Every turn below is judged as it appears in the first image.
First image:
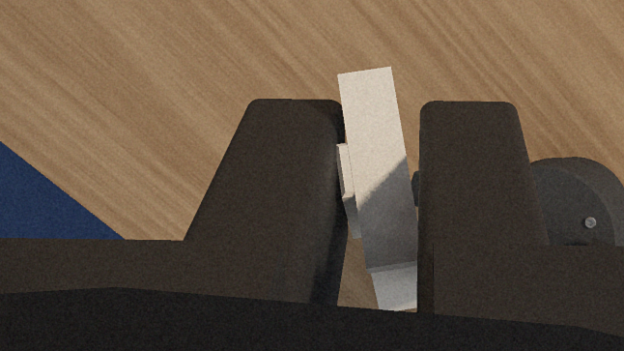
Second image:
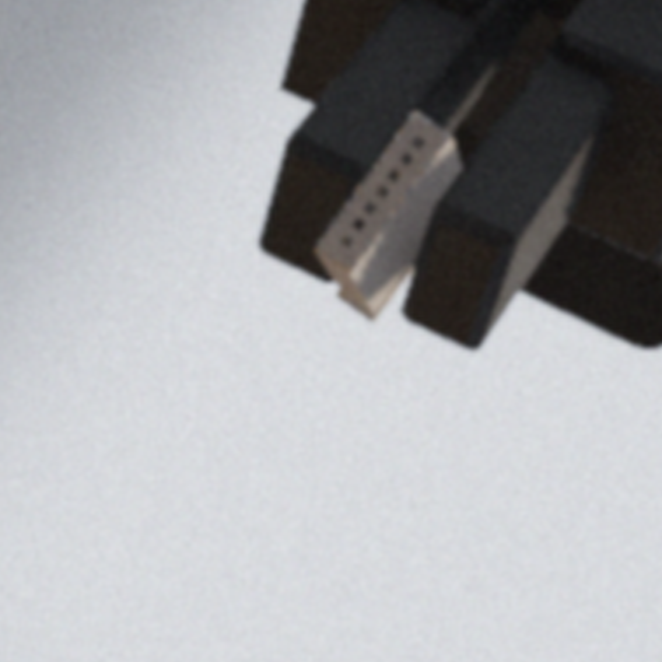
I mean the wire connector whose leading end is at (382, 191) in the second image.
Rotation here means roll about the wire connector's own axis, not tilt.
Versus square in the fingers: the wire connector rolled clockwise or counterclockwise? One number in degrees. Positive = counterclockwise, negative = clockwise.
+10
